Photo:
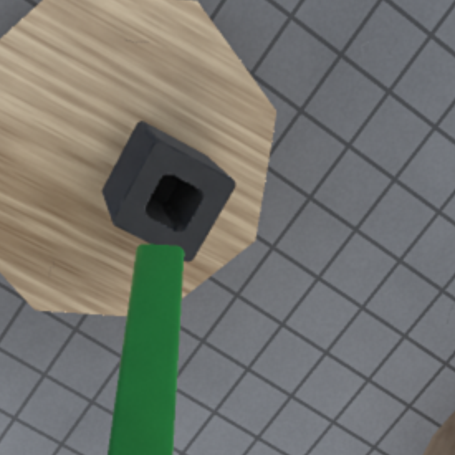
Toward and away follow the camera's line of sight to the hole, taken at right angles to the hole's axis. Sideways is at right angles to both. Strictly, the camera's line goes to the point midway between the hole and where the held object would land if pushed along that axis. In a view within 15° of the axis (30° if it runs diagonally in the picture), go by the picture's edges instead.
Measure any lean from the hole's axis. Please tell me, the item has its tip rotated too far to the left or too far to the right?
Too far to the right.

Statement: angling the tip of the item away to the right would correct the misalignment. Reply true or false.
false

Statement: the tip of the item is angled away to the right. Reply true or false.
true

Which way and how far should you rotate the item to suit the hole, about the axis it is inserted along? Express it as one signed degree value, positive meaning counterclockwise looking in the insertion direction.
-27.2°

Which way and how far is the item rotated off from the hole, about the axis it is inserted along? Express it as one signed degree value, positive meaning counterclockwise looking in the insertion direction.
+27.2°

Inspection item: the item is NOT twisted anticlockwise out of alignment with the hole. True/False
False

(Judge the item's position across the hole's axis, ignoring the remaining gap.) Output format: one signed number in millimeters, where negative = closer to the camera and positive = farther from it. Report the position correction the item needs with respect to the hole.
-3.8

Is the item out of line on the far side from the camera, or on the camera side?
On the far side from the camera, 3.8 mm.

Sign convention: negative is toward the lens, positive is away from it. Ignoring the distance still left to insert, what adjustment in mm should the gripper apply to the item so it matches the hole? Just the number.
-3.8

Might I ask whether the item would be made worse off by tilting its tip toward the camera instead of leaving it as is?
Yes

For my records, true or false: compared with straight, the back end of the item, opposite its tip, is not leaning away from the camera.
False

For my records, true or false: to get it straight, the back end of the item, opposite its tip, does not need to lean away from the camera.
True

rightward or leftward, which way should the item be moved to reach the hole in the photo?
rightward

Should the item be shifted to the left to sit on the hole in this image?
No

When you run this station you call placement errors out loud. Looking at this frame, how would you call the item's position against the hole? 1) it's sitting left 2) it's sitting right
1
